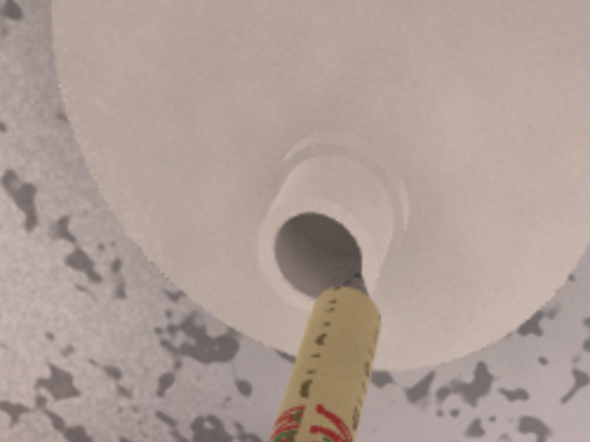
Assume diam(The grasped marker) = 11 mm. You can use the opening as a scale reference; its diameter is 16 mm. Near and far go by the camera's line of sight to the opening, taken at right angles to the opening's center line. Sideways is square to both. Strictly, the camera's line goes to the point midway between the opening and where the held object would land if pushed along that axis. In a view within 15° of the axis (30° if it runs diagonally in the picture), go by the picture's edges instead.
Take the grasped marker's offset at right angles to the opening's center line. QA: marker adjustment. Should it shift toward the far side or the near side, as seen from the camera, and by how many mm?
Far side, 8.4 mm
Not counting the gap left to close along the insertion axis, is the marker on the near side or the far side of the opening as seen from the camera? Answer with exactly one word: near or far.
near
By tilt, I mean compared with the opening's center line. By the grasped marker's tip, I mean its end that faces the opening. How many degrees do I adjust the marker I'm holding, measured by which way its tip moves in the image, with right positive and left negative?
2°
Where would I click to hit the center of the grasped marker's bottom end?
[359, 276]
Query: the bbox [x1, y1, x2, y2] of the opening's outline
[274, 214, 361, 300]
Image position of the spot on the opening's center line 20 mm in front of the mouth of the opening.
[297, 306]
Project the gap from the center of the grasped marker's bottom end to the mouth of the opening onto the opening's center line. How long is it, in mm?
16.1 mm
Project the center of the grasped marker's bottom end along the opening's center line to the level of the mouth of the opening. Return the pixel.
[372, 238]
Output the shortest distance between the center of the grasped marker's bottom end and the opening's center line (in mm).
11.2
